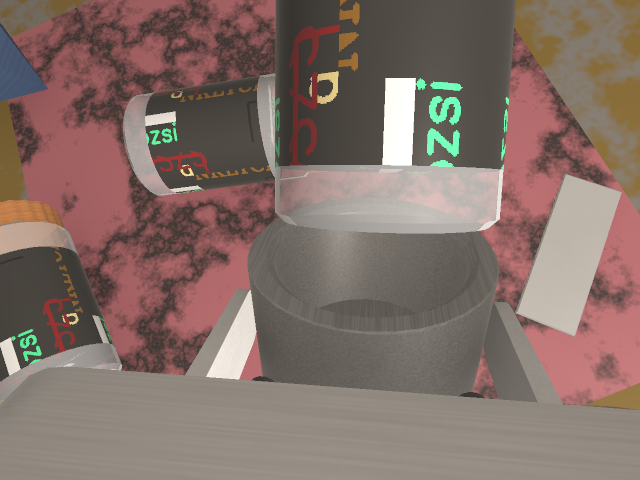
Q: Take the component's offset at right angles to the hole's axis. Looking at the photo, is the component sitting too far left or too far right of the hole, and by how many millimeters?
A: Too far right, 3 mm
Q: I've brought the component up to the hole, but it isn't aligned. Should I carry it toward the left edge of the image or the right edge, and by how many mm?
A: The left edge, 3 mm
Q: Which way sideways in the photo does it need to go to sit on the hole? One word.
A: left
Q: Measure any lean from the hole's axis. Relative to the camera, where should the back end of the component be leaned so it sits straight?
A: Toward the camera
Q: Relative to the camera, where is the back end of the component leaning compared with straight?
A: Away from the camera
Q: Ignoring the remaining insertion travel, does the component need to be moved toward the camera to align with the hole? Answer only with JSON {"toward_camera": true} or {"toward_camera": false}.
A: {"toward_camera": false}
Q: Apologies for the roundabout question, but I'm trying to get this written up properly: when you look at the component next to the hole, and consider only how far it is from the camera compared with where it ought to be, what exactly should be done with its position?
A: Move it farther from the camera
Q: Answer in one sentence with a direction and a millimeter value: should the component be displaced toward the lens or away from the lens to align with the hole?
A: It should be displaced 10 mm away from the lens.
